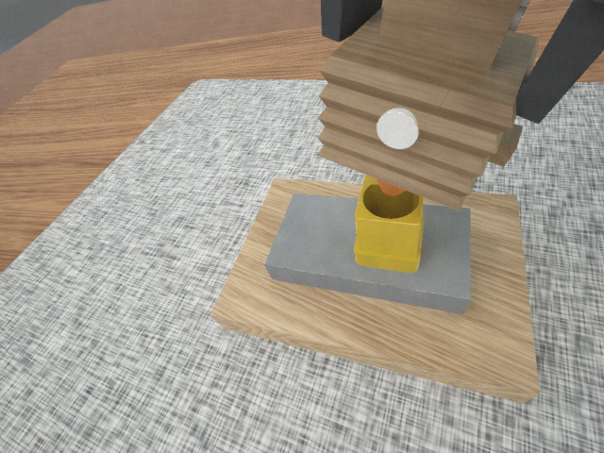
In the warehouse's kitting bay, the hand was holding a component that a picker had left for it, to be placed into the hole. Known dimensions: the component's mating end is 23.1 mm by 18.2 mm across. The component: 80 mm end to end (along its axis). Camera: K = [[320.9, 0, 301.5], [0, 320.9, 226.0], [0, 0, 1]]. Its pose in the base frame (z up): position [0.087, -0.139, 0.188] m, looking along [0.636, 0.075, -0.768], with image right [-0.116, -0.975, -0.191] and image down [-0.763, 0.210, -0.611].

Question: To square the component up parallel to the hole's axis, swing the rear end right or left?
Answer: left

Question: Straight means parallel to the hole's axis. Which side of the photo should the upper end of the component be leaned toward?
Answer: The left.

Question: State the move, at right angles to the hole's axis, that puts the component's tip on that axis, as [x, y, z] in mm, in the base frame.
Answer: [-1.8, 0.8, 0.0]

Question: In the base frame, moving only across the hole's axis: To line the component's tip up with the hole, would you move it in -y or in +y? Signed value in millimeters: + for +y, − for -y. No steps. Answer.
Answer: 0.8

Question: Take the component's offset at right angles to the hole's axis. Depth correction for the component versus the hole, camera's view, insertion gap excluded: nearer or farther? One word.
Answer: nearer

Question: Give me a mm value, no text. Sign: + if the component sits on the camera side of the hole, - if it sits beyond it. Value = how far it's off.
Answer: -2.0

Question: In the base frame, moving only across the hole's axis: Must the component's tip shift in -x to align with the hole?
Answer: yes

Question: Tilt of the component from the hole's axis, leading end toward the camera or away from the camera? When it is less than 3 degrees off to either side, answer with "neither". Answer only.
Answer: neither

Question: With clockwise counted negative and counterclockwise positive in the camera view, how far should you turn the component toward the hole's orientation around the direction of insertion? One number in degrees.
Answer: +14°

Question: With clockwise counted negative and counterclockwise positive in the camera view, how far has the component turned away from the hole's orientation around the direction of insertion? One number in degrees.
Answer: -14°
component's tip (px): [391, 188]
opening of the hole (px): [390, 197]
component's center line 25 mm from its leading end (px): [405, 144]
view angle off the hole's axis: 43 degrees
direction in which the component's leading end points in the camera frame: [0.01, 0.59, 0.81]
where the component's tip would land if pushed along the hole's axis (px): [391, 194]
